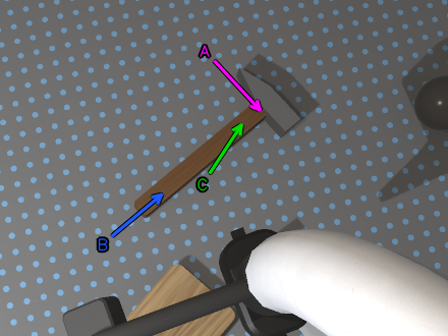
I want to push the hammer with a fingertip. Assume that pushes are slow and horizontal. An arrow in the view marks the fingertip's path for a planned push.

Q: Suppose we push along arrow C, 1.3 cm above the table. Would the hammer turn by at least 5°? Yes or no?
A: Yes
